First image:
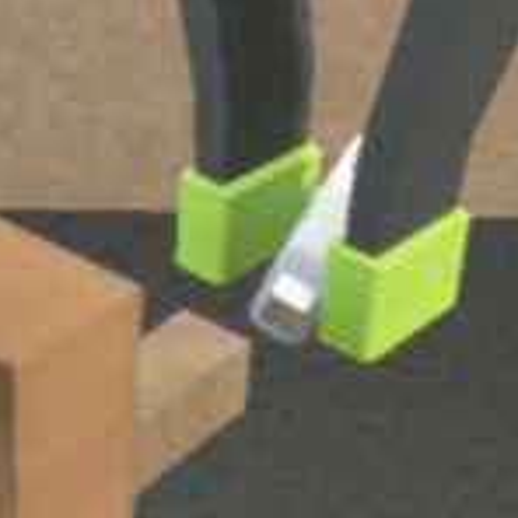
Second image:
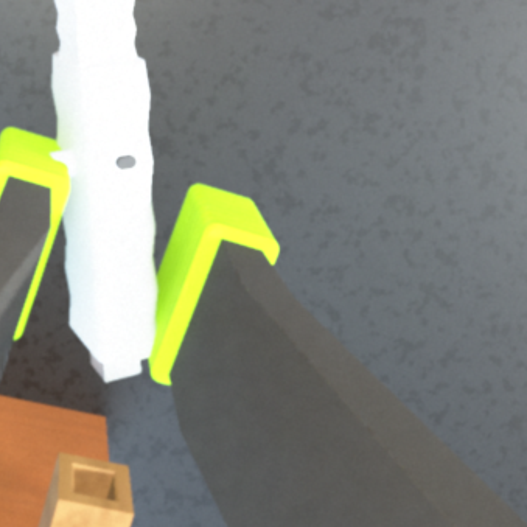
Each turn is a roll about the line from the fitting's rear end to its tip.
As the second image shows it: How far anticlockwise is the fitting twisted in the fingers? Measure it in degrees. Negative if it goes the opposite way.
20
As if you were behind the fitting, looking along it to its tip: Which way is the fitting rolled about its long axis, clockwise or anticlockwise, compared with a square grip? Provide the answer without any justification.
Anticlockwise
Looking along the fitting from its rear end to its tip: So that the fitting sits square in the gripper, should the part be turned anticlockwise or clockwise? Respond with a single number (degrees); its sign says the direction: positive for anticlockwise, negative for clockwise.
-20
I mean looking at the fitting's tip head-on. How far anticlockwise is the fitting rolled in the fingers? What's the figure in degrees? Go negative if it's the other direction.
-20
